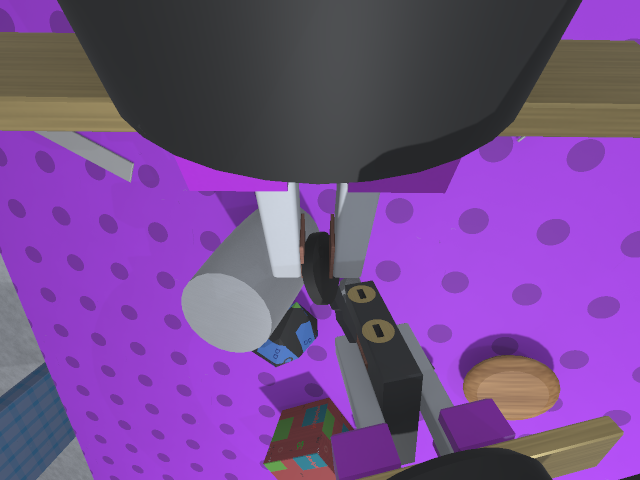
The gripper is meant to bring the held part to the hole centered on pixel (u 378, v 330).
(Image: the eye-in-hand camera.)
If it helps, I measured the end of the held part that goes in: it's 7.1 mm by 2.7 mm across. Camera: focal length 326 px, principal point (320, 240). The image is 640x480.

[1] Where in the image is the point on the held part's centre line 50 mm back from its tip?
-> (311, 242)

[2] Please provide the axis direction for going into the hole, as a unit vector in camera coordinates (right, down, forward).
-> [0.09, 0.87, 0.48]

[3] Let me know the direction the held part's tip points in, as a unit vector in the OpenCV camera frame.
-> [0.31, 0.77, 0.56]

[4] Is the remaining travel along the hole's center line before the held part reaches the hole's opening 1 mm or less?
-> yes

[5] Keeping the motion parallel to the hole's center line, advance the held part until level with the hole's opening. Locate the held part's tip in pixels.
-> (353, 341)

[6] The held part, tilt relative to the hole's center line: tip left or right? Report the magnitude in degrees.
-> right, 12°

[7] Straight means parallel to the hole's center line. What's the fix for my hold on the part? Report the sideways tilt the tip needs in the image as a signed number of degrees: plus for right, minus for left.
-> -12°

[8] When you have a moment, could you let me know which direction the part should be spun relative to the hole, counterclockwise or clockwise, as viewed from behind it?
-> Counterclockwise

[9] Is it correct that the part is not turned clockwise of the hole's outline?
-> No

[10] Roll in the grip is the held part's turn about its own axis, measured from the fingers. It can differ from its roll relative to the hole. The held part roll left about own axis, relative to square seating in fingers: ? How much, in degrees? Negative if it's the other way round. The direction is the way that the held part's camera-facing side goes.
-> 14

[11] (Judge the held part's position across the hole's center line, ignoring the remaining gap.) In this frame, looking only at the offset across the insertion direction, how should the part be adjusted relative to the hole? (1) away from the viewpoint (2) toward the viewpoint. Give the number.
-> 1

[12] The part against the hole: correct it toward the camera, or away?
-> away

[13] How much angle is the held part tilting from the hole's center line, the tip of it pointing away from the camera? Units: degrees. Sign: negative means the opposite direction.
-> 8

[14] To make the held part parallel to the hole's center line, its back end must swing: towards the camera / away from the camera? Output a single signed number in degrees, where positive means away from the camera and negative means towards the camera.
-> 8

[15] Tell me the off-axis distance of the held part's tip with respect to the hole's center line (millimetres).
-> 11.6 mm
